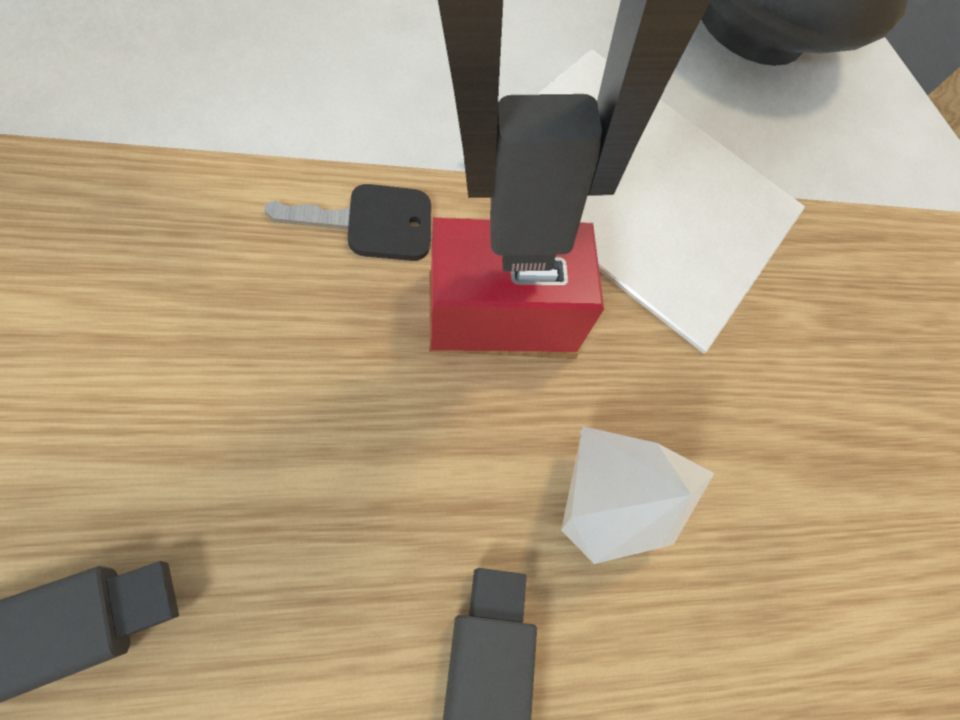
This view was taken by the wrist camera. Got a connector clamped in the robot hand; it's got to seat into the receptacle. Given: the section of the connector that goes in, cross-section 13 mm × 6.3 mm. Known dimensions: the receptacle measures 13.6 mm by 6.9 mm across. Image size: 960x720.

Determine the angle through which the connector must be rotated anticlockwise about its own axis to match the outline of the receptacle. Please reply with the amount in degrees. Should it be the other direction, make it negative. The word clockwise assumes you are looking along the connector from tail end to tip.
0

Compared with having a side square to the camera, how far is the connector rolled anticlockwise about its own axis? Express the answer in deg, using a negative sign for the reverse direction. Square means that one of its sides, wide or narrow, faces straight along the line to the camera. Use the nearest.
11

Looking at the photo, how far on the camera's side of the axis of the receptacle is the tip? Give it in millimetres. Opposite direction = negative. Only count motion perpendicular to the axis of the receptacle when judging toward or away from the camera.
2.6

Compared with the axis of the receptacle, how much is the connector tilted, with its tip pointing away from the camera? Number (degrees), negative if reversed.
2

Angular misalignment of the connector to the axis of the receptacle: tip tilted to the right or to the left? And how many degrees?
5 degrees right

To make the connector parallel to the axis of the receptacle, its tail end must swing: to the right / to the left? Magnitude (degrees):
5 degrees right
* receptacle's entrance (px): (539, 270)
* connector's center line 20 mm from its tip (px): (534, 213)
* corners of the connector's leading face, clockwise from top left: (501, 251), (550, 250), (552, 271), (502, 272)
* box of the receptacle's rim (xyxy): [513, 259, 564, 282]
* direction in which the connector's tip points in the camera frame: [-0.01, 0.39, 0.92]
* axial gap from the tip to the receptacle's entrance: 6.3 mm
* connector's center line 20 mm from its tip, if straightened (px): (542, 213)
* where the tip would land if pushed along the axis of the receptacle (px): (522, 274)
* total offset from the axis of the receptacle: 4.6 mm
